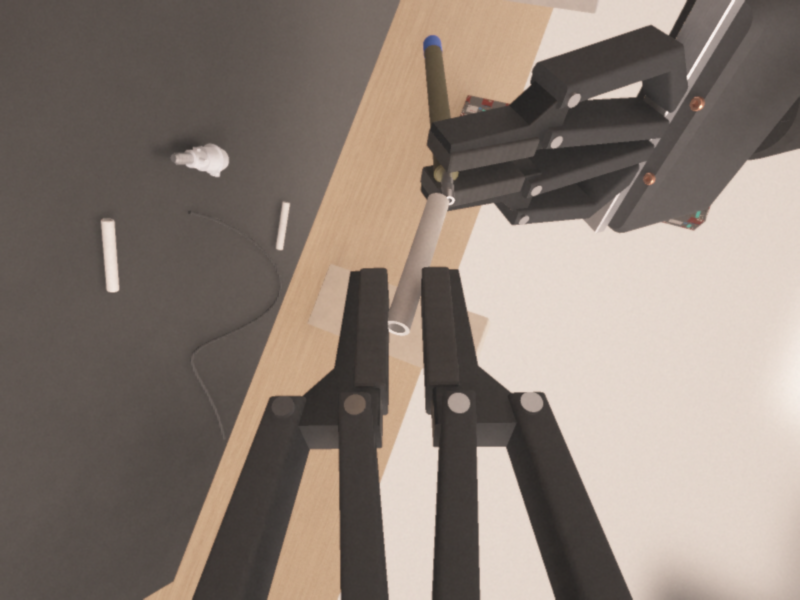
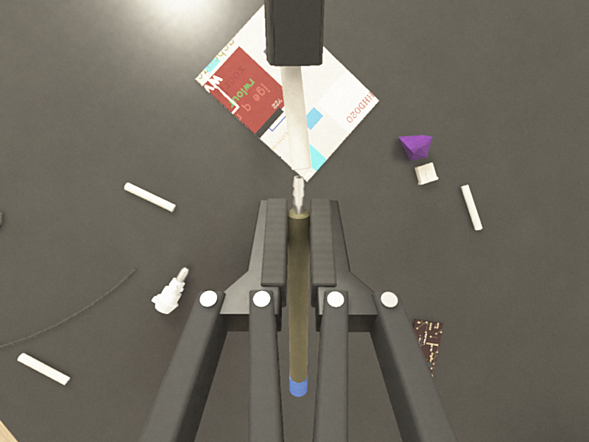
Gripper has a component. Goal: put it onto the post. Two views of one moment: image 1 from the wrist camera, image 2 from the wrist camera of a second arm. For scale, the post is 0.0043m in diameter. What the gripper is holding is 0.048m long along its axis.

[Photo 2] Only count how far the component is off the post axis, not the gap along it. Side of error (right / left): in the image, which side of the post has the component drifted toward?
Right

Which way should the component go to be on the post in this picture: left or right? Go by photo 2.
left

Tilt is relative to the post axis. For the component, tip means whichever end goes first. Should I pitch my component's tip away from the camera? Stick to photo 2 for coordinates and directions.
Yes.

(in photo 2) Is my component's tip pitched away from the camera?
No.

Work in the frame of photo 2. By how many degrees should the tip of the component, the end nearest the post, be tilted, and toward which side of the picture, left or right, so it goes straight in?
7° to the left

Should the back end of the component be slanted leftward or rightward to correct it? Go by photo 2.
It should be slanted rightward.

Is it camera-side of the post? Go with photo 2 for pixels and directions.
No.
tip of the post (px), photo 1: (449, 200)
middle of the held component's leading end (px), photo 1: (438, 200)
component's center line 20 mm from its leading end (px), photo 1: (422, 248)
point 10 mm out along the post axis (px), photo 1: (451, 222)
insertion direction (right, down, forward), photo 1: [-0.01, -0.79, 0.62]
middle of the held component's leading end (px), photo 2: (301, 168)
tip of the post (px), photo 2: (298, 177)
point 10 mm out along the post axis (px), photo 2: (298, 148)
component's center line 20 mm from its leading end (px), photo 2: (295, 109)
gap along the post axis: 2 mm
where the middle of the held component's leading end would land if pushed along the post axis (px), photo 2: (301, 173)
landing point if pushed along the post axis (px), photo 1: (438, 197)

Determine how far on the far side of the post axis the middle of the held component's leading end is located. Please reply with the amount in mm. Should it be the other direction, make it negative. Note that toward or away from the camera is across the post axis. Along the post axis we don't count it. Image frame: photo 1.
-2

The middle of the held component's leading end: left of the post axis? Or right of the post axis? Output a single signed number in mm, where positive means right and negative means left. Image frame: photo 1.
-3
